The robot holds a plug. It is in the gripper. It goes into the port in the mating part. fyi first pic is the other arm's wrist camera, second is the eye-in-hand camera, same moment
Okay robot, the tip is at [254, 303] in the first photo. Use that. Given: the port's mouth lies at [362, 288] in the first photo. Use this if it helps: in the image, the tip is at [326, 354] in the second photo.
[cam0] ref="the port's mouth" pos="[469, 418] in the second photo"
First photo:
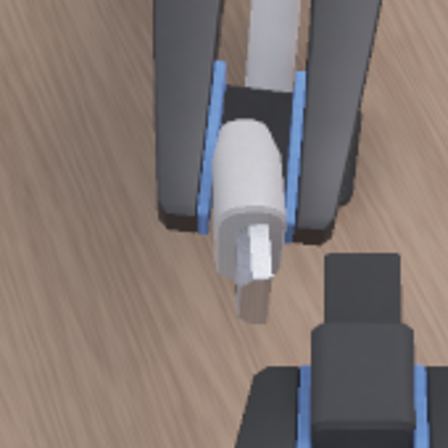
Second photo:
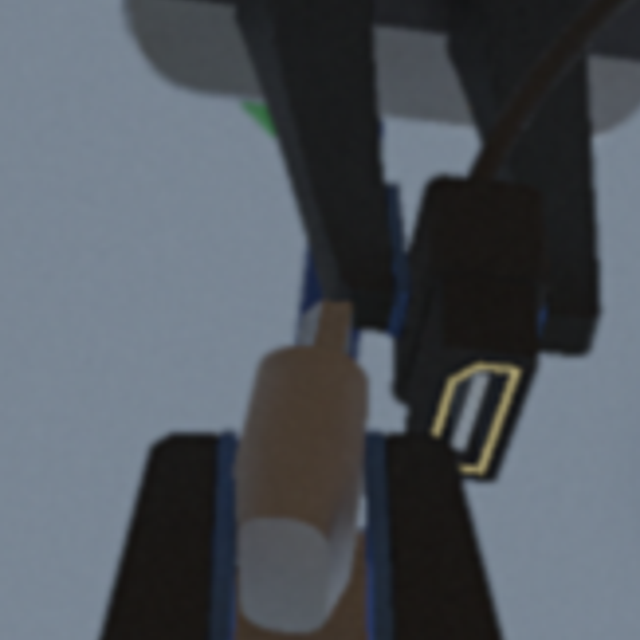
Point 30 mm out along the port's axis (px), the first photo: [362, 105]
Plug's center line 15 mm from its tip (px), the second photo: [302, 475]
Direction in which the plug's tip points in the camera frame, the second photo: [0.15, -0.76, 0.64]
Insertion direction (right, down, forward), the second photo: [0.05, -0.78, 0.63]
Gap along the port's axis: 2 mm
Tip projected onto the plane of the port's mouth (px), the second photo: [327, 335]
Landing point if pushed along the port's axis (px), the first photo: [253, 318]
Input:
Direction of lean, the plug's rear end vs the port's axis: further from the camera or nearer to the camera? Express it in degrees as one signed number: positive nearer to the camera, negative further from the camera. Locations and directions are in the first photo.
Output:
-1
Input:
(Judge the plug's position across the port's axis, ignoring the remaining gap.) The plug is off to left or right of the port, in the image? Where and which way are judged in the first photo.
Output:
Left
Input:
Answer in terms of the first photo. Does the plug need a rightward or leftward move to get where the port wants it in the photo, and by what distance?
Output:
Rightward, 15 mm
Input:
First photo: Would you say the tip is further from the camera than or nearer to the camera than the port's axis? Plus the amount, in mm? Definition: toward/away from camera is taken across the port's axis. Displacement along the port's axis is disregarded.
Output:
10 mm further
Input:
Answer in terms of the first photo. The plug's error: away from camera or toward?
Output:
Away from the camera.
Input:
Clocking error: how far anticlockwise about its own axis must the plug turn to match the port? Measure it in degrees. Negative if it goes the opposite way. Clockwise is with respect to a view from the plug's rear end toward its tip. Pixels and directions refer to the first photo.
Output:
-8
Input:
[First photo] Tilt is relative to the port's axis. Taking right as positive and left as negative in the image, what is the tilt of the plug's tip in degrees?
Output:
6°
